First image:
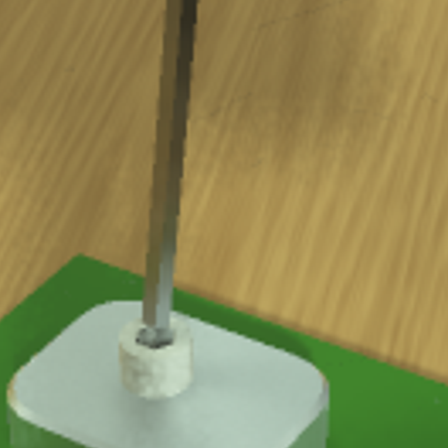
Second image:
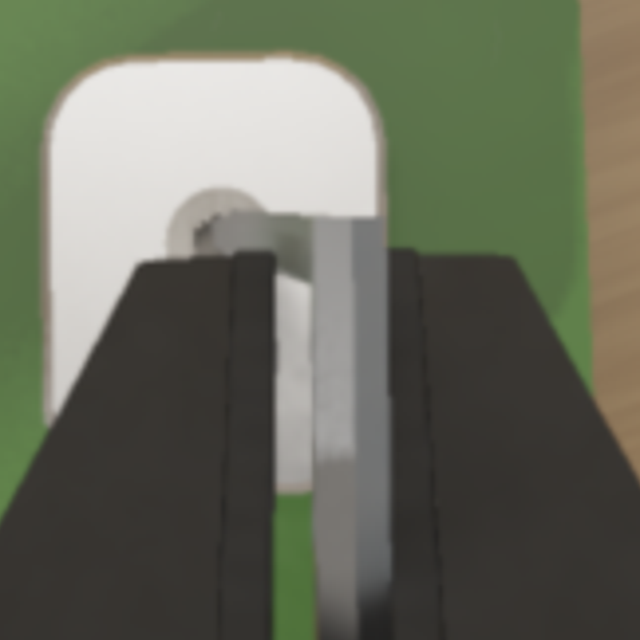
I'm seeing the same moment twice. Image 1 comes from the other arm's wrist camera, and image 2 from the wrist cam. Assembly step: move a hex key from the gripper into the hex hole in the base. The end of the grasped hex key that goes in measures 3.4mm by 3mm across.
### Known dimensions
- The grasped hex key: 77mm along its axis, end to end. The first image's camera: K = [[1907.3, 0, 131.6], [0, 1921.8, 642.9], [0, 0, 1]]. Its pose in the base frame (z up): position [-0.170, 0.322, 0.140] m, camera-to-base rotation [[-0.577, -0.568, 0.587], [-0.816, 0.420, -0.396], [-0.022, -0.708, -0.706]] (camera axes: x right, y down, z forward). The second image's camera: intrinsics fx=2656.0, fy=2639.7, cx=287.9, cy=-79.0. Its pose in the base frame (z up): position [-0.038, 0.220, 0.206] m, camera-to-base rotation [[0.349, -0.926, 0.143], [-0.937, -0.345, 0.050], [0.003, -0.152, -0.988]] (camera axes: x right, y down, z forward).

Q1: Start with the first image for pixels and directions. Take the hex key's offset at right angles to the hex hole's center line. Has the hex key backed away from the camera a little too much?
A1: Yes
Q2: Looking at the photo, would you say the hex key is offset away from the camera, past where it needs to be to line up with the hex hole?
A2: Yes
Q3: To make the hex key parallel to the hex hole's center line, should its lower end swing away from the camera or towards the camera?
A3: Away
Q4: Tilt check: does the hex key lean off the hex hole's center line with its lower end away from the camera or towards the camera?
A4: Towards
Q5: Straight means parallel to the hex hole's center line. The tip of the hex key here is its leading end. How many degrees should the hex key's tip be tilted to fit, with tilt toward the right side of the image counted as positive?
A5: 5°
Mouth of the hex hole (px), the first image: x=155, y=336
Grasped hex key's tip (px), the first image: x=155, y=321
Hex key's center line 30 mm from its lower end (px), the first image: x=177, y=53
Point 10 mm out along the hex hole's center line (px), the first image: x=154, y=256
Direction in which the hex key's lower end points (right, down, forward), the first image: [-0.06, 0.73, 0.68]
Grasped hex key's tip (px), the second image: x=233, y=233
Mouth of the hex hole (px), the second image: x=221, y=242
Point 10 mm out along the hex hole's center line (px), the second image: x=217, y=237
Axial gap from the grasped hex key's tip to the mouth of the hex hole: 1.2 mm
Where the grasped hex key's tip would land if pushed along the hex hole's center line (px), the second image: x=233, y=234
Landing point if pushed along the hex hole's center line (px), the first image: x=155, y=330
